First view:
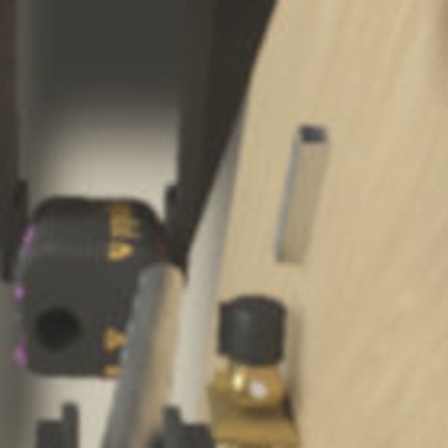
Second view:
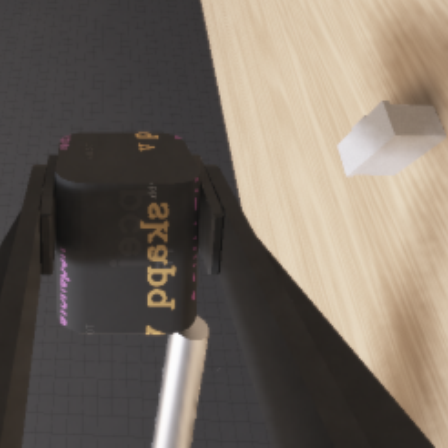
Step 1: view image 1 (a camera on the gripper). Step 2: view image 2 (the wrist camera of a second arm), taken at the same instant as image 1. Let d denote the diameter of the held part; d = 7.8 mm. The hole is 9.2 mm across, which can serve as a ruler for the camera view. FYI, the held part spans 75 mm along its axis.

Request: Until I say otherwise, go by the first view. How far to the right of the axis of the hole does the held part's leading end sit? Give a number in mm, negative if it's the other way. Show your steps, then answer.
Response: Tip at [162, 283], hole at [57, 330]
Gap along the axis ≈ 1.3 mm
Pushed straight in, it lands at [162, 280]
Its miss has a component of 102.8 px to the right
Scale that way ≈ 5.41 px/mm
Offset = 102.8 / 5.41 = 19.0 mm
So: 19.0
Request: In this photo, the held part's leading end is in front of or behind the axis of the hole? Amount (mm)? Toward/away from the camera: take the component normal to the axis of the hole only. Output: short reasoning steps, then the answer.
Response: The first view: tip at [162, 283], hole at [57, 330]
The second view: tip at [189, 325], hole at [96, 285]
Let g be the gap along the axis, d the offset away from the first view's camera, and s the offset to the right in the first view
s ≈ 19.0 mm
In the first view it looks -11.3 mm out along the axis: 0.44 g + 0.89 d - 0.12 s = -11.3
In the second view it looks 7.1 mm out along the axis: 0.82 g - 0.57 d - 0.01 s = 7.1
Solving: g = 1.4 mm, d = -10.8 mm
So: in front, 10.8 mm
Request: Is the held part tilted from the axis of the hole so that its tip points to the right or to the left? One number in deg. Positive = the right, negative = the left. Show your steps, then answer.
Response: Tip at [162, 283]
30 mm back along its center line: [148, 362]
If it were straight, that would be at [171, 363]
The difference has a component of 23.5 px to the left
At about 6.78 px/mm, that's 23.5 / 6.78 = 3.5 mm
Its back end leans asin(3.5 / 30) = 7° that way, so its tip points to the right
So: 7
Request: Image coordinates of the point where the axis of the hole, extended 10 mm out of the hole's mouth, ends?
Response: [53, 355]
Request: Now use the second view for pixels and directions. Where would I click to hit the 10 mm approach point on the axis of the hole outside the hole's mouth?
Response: [96, 326]
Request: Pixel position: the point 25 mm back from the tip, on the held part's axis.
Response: [173, 433]
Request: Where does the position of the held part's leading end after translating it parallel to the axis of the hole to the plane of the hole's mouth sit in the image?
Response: [189, 319]
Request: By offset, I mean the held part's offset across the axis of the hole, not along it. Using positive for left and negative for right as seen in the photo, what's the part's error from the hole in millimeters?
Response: -20.1 mm
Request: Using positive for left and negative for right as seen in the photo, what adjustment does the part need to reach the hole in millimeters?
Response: +20.1 mm
